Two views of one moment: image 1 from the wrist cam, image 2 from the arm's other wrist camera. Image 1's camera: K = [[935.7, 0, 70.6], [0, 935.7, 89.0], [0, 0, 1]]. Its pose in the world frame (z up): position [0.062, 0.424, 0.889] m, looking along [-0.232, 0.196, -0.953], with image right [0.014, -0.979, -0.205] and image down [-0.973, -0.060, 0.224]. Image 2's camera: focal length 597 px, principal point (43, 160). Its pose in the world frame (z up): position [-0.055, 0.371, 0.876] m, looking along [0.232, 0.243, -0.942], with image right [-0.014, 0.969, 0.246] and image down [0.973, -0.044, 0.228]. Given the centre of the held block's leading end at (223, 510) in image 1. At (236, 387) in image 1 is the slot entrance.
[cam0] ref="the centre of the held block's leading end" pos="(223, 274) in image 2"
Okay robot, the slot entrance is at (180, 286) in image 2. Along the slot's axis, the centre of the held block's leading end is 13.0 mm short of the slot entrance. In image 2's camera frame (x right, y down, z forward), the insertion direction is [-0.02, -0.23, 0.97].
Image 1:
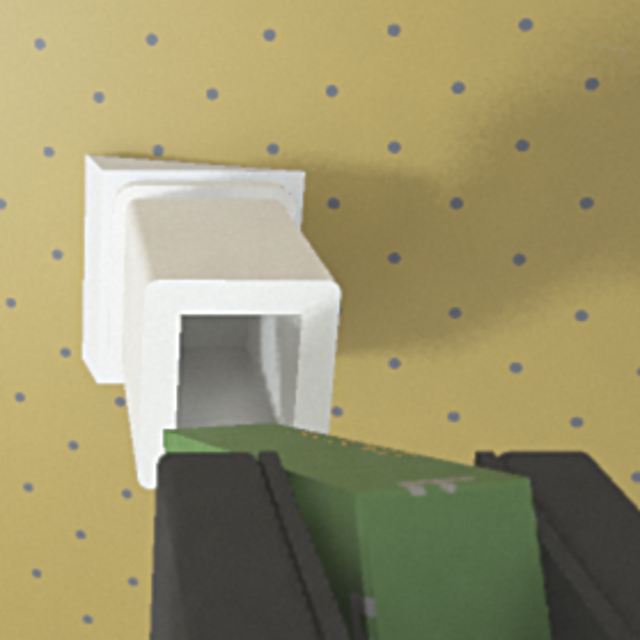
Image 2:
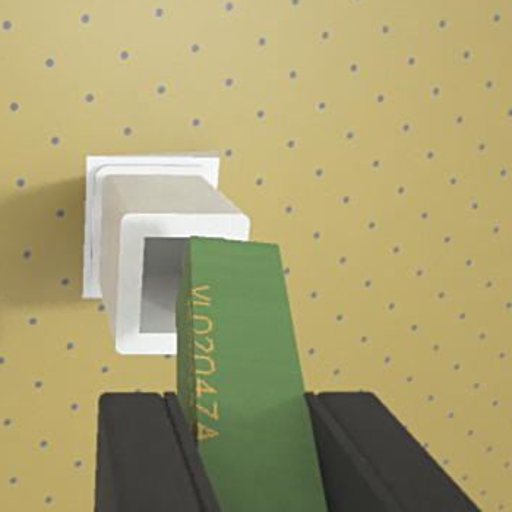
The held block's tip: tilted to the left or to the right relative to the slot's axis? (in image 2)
Right
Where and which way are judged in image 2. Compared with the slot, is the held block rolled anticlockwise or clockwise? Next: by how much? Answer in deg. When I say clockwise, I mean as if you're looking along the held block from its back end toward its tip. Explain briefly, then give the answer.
Across its tip, its midline runs from (185, 269) to (262, 278)
Matched to the slot, that would run from (185, 269) to (262, 278)
So it's rolled about 0°
Answer: 0 deg
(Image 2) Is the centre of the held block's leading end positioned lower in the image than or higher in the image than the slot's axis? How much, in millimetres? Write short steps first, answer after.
Tip at (223, 274), slot at (180, 286)
Gap along the axis ≈ 13.0 mm
Pushed straight in, it lands at (202, 246)
Its miss has a component of 39.7 px toward the top of the picture
Scale that way ≈ 4.72 px/mm
Offset = 39.7 / 4.72 = 8.4 mm
Answer: Higher, 8.4 mm
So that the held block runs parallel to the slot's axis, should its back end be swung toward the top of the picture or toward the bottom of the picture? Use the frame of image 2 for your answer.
Up
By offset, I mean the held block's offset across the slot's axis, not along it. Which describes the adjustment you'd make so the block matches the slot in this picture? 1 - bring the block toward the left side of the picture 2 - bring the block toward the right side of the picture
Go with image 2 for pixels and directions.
1
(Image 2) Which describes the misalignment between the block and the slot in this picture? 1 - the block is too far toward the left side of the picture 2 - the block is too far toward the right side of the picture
2
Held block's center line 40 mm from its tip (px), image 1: (399, 600)
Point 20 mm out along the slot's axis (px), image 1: (272, 486)
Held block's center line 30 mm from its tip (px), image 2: (238, 447)
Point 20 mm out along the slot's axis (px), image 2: (210, 338)
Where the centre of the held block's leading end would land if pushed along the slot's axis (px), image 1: (205, 444)
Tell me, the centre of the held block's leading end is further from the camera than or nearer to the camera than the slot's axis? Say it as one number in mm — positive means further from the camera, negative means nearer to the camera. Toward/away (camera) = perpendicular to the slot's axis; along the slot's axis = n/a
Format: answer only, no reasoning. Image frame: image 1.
6.9
